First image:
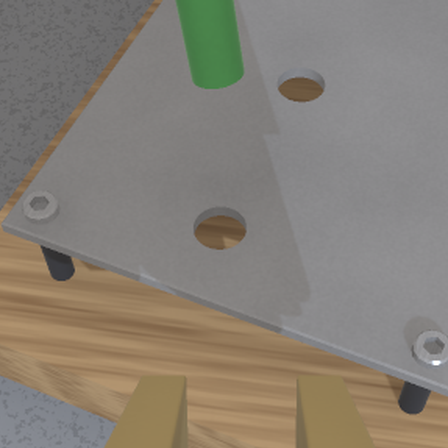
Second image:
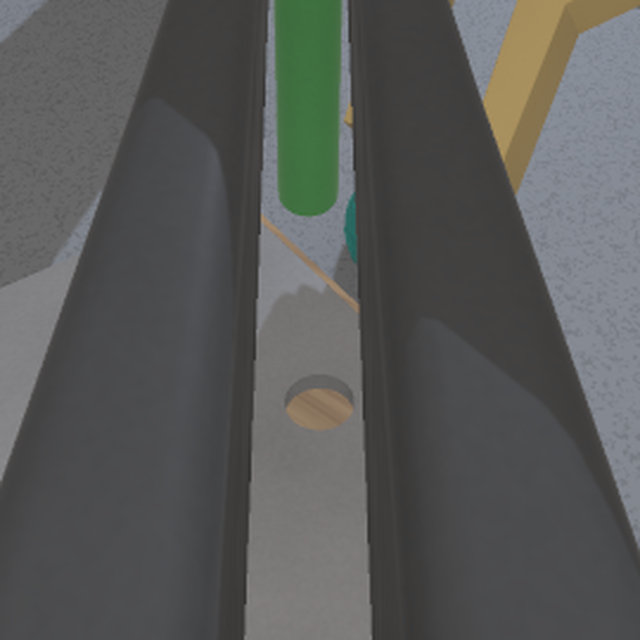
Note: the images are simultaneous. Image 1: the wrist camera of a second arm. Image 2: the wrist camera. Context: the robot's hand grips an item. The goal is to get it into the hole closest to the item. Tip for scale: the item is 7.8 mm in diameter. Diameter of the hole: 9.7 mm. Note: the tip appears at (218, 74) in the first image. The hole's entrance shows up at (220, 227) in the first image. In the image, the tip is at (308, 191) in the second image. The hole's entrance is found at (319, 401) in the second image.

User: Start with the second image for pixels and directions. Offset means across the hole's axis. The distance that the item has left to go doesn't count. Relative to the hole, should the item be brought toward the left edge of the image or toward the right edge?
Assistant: It should be brought toward the right edge.

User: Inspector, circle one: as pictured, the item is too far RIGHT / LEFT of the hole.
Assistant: Left

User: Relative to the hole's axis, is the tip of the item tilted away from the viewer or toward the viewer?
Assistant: Away

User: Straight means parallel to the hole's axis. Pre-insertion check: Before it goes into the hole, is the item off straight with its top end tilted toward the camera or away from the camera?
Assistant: Its top end is tilted 13.8° toward the camera.

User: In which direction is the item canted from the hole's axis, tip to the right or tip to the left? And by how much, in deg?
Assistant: 0.7 deg left
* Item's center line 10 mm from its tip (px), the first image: (205, 7)
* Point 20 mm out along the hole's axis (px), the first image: (216, 149)
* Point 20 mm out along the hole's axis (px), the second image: (317, 282)
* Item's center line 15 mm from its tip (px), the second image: (308, 108)
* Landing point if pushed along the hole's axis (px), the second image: (311, 403)
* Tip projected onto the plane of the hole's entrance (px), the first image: (224, 224)

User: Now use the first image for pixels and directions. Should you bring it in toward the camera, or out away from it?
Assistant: In toward the camera

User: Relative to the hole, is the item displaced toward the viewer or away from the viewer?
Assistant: Away from the viewer
